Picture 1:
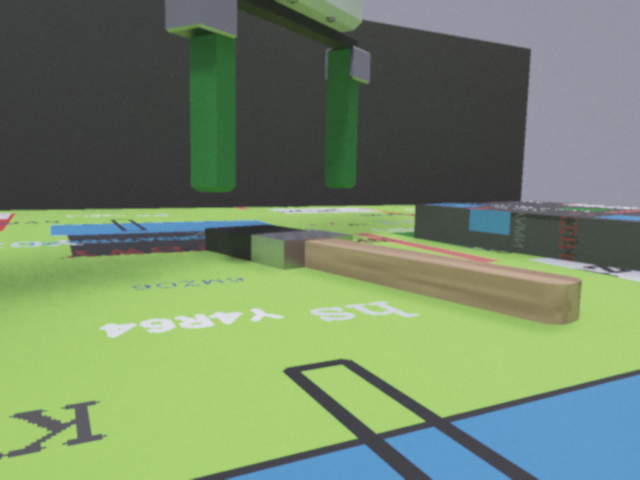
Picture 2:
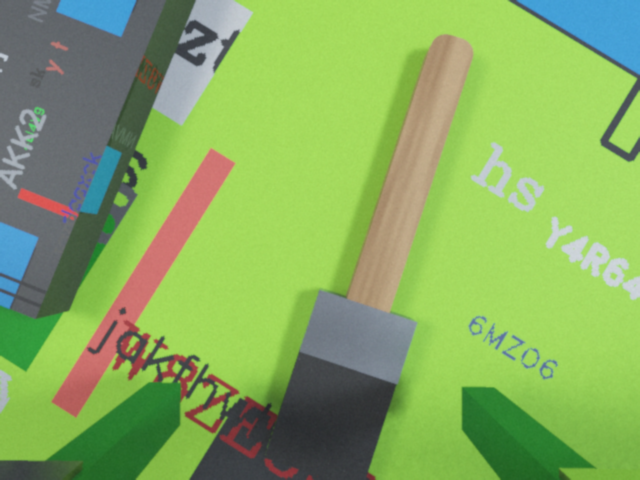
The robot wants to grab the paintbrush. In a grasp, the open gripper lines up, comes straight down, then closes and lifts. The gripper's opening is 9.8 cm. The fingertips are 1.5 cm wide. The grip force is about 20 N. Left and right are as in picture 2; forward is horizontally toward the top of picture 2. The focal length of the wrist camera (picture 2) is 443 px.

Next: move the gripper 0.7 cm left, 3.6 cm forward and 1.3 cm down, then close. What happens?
The fingers miss it, and close on air.

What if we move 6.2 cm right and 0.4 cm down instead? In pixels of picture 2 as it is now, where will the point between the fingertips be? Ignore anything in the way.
(491, 400)

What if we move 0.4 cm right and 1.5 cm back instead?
(330, 447)
